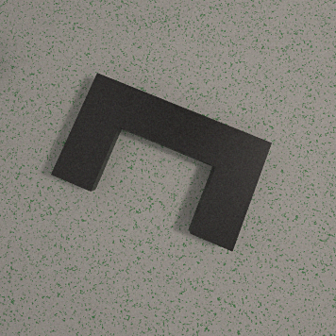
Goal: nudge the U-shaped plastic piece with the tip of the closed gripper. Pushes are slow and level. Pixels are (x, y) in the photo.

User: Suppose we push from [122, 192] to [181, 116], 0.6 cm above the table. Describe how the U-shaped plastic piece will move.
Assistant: It slides, and turns clockwise by about 10° (seen from above).
